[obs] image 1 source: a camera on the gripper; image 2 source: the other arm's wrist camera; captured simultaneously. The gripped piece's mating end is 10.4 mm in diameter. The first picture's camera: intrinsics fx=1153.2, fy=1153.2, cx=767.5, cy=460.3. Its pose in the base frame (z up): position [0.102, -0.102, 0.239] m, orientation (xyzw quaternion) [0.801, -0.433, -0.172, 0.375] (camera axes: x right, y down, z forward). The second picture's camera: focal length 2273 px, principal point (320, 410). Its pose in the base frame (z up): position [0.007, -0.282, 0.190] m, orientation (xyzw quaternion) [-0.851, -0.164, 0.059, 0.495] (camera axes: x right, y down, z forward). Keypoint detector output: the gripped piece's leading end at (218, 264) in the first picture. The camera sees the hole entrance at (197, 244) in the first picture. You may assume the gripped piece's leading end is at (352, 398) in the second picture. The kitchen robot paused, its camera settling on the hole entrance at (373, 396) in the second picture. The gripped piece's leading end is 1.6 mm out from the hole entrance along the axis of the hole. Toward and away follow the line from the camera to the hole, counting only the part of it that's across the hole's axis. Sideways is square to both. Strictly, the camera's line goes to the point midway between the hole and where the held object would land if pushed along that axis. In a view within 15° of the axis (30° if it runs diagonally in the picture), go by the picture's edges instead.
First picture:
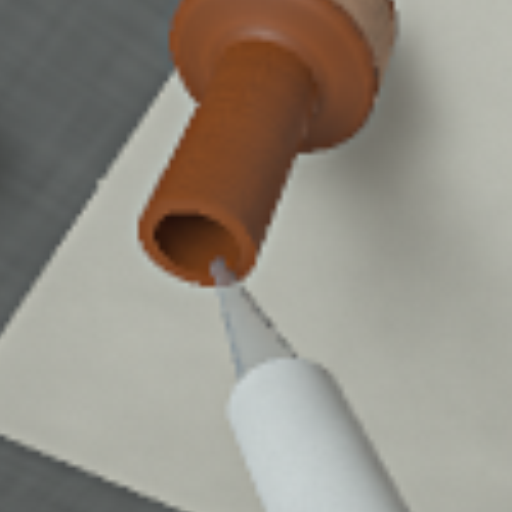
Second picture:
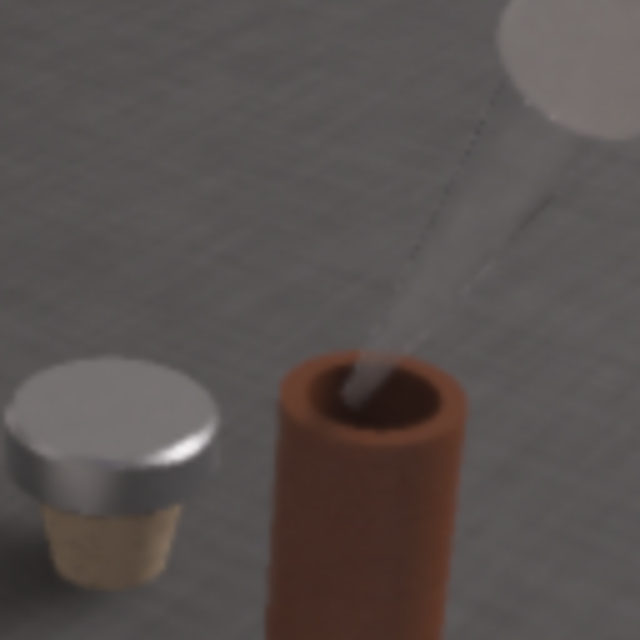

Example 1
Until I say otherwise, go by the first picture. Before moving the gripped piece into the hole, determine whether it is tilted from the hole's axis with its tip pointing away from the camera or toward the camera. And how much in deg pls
26 degrees away
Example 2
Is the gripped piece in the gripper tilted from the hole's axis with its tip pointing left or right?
Left
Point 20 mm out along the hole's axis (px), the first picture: (161, 325)
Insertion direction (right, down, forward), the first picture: [-0.05, -0.75, 0.66]
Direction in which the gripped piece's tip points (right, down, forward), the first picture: [-0.52, -0.51, 0.69]
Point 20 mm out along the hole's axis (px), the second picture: (389, 209)
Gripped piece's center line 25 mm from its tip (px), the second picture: (456, 248)
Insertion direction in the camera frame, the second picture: [-0.06, 0.86, 0.50]
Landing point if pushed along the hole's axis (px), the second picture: (350, 412)
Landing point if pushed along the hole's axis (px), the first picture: (220, 258)
